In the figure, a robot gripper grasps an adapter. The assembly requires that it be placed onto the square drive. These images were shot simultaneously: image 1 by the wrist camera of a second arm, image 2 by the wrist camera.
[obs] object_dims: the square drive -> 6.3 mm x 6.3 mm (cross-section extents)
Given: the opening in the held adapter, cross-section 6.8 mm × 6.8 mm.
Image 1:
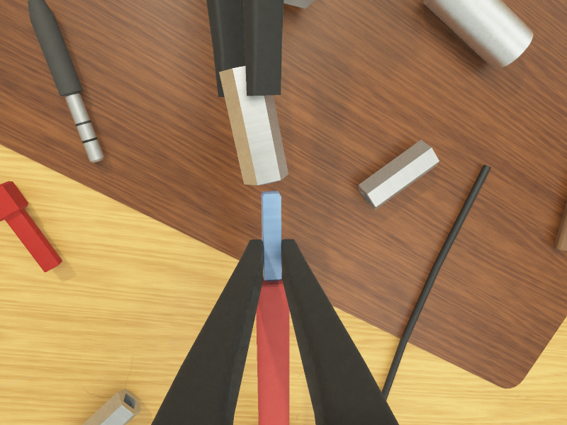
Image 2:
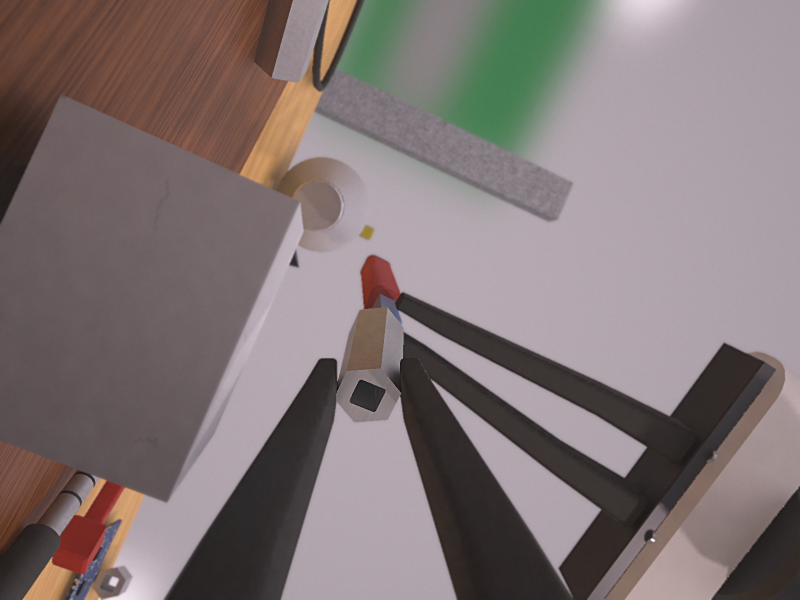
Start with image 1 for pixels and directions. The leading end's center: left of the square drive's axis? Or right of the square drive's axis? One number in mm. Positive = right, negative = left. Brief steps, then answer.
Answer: Leading end at (266, 179), square drive at (271, 192)
Gap along the axis ≈ 3.7 mm
Pushed straight on, it lands at (266, 190)
Its miss has a component of 4.4 px left
Scale that way ≈ 2.92 px/mm
Offset = 4.4 / 2.92 = 1.5 mm
Answer: -1.5
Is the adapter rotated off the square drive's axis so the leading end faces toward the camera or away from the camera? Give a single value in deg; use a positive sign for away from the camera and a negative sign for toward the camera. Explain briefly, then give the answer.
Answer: If it were straight, the adapter would be seen about 79° from end-on
It's seen about 79° from end-on
Its back end leans 79 - 79 = 0°
Answer: 0
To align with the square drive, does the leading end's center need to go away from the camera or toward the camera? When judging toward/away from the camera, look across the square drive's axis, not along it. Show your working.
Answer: Image 1: leading end at (266, 179), square drive at (271, 192)
Image 2: leading end at (376, 330), square drive at (388, 328)
Let g be the gap along the axis, d the offset away from image 1's camera, and s the offset to the right in image 1
s ≈ -1.5 mm
In image 1 it looks 4.3 mm out along the axis: 0.98 g + 0.22 d = 4.3
In image 2 it looks -0.4 mm out along the axis: 0.26 g - 0.68 d - 0.69 s = -0.4
Solving: g = 3.6 mm, d = 3.5 mm
Answer: toward
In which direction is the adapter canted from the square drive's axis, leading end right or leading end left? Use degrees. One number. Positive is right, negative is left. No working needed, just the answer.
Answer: 11
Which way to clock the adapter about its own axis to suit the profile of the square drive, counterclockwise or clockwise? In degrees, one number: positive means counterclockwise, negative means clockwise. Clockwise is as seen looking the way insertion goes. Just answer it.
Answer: -3
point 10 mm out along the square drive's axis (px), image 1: (270, 163)
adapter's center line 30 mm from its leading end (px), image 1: (248, 91)
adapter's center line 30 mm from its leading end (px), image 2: (369, 380)
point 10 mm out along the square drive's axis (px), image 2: (390, 337)
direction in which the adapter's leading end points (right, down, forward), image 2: [0.02, -0.36, 0.93]
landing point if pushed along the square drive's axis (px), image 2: (375, 326)
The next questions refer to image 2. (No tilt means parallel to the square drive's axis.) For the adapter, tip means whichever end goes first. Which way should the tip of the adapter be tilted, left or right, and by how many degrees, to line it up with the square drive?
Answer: Left, 5 degrees
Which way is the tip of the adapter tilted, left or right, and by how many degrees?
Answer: Right, 5 degrees
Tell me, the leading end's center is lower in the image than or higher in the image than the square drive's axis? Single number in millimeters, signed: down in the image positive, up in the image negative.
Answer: -0.6
